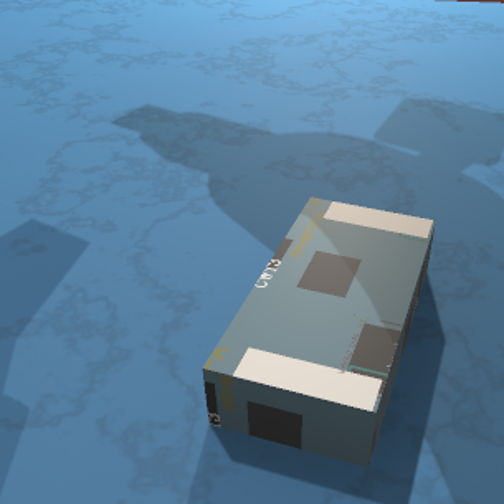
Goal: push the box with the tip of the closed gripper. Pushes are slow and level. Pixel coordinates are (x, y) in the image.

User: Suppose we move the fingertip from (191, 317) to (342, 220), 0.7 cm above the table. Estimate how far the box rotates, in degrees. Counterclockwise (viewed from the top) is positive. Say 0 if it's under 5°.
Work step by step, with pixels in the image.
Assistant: In the image, it goes mostly right.
The center of mass is at (335, 311). Projected to the push's height, it's at (334, 319).
The push's line passes above the center of mass.
Pushing right, above the center of mass, turns it clockwise.
Answer: -17
